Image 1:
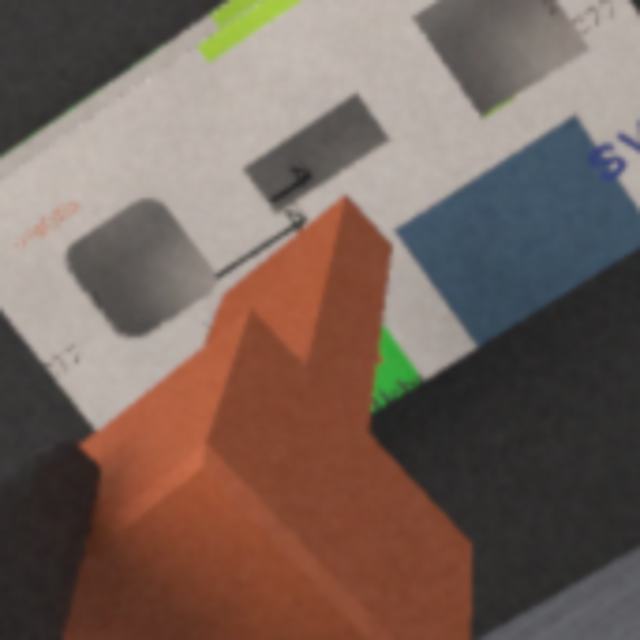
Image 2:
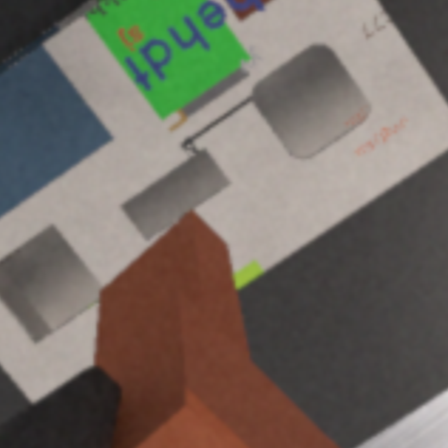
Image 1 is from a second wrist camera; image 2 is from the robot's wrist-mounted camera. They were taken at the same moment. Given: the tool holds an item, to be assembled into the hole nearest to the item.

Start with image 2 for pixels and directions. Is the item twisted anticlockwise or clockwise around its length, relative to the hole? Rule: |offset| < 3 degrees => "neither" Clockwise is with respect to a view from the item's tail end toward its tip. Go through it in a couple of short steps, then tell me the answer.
Across its tip, its midline runs from x=118, y=308 to x=210, y=226
Matched to the hole, that would run from x=113, y=303 to x=214, y=232
So it's rolled about 7° anticlockwise
Answer: Anticlockwise
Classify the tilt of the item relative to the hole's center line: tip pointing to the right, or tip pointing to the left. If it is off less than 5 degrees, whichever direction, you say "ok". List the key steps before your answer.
Tip at x=164, y=267
50 mm back along its center line: x=170, y=403
If it were straight, that would be at x=146, y=408
The difference has a component of 22.8 px to the right
At about 7.88 px/mm, that's 22.8 / 7.88 = 2.9 mm
Its tail end leans asin(2.9 / 50) = 3° that way, so its tip points to the left
Answer: ok
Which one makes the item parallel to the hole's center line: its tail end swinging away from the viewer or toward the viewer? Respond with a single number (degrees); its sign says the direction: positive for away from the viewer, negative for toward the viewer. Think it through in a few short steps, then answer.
If it were straight, the item would be seen about 21° from end-on
It's seen about 20° from end-on
Its tail end leans 21 - 20 = 1° toward the viewer, so its tip points away from the viewer
Answer: +1
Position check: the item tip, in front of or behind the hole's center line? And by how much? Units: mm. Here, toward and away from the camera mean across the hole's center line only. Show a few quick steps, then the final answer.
Image 2: tip at x=164, y=267, hole at x=175, y=194
Image 1: tip at x=307, y=269, hole at x=316, y=155
Let g be the gap along the axis, d the offset away from image 2's camera, and s the offset to the right in image 2
s ≈ -0.5 mm
In image 2 it looks 12.1 mm out along the axis: 0.3 g + 0.95 d = 12.1
In image 1 it looks 14.2 mm out along the axis: 0.28 g - 0.96 d - 0.04 s = 14.2
Solving: g = 45.3 mm, d = -1.6 mm
Answer: In front, 1.6 mm
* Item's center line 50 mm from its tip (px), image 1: x=257, y=454
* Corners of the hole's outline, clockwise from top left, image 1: x=241, y=168, x=357, y=92, x=391, y=141, x=276, y=216
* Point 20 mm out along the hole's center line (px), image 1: x=311, y=196
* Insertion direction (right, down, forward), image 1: [0.04, -0.28, 0.96]
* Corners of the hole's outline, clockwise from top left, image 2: x=119, y=206, x=204, y=147, x=231, y=183, x=146, y=241
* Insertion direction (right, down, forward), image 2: [-0.04, -0.27, 0.96]
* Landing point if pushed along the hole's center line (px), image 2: x=174, y=187
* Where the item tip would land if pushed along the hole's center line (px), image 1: x=317, y=165
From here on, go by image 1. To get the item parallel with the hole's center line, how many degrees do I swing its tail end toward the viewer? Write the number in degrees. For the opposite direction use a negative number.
+1
